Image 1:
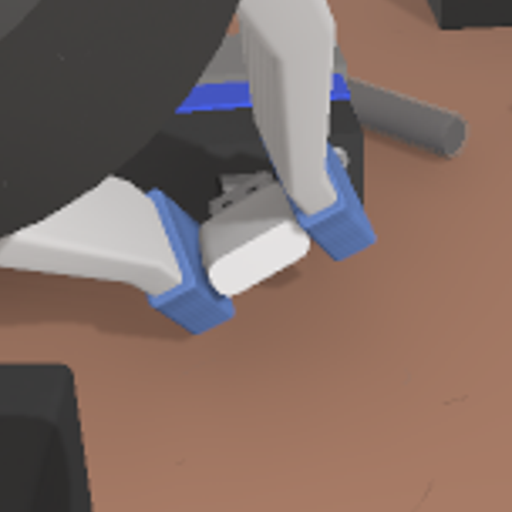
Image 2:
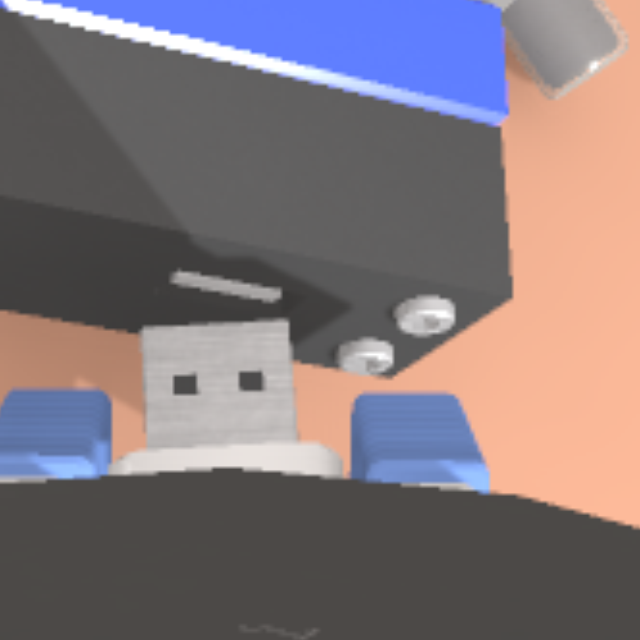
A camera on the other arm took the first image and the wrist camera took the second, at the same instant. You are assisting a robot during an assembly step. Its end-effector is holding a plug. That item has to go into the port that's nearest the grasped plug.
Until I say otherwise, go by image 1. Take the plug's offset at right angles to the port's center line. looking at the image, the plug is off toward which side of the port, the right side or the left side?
the left side

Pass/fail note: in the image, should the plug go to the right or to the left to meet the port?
To the right

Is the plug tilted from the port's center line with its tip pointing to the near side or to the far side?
Far side

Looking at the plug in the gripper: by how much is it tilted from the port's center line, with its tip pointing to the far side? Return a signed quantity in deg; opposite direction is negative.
7

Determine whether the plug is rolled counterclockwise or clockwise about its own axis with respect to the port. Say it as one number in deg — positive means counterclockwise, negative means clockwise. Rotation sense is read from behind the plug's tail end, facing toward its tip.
26

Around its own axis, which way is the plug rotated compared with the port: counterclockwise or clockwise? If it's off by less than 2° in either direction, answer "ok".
Counterclockwise
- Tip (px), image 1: (243,196)
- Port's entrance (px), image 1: (249,184)
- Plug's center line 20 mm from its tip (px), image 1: (253,235)
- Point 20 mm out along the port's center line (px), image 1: (261,235)
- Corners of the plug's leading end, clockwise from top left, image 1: (208,202), (265,170), (277,189), (220,221)
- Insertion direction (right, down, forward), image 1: [-0.20, -0.37, 0.91]
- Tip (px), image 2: (214,335)
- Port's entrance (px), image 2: (231,294)
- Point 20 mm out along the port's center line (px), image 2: (235,522)
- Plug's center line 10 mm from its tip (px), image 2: (221,443)
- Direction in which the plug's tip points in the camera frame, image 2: [-0.04, -0.89, 0.45]
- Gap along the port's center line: 4.0 mm
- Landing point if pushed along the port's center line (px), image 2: (213,291)
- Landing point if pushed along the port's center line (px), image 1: (241,186)

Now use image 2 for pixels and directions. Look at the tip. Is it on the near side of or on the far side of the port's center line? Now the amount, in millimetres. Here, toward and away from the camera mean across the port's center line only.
0.6 mm to the near side
